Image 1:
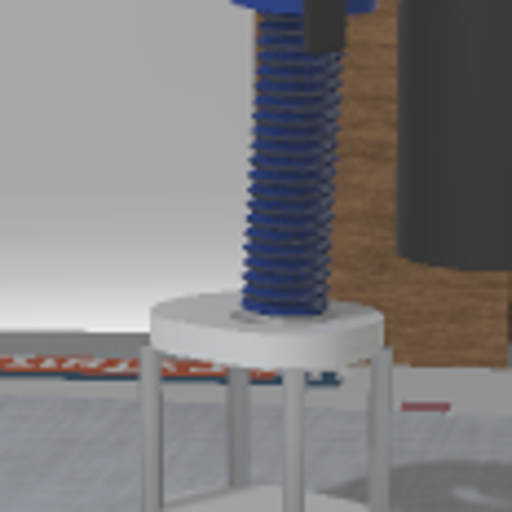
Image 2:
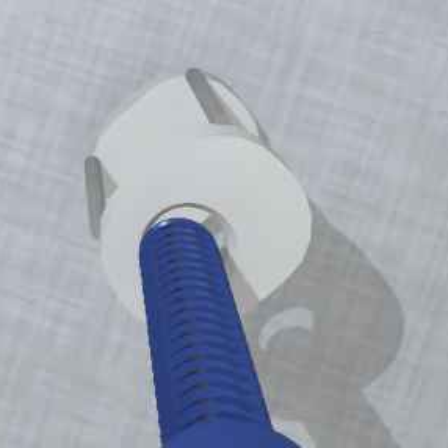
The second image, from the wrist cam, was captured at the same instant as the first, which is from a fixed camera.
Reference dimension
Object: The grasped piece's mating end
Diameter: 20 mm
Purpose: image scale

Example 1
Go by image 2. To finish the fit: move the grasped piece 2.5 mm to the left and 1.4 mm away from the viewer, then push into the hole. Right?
No. That move goes the wrong way. Tilt the grasped piece's tail end 2.9° to the right and 2.2° toward the viewer, pivoting on its tip. Shift the grasped piece 2.5 mm to the right and 1.4 mm away from the viewer. Then guide it straight in.
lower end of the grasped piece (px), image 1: (284, 308)
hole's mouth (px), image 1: (284, 315)
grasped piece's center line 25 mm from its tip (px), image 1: (291, 196)
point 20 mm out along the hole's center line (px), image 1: (285, 225)
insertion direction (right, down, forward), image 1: [0.01, 0.95, 0.31]
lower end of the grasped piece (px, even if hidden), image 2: (179, 254)
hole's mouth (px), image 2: (188, 251)
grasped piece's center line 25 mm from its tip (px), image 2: (194, 327)
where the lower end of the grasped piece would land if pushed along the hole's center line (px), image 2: (177, 249)
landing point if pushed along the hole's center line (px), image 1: (283, 317)

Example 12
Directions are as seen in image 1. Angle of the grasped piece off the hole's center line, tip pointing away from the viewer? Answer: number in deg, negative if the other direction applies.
1.7

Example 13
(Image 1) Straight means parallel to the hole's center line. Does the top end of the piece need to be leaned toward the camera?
No
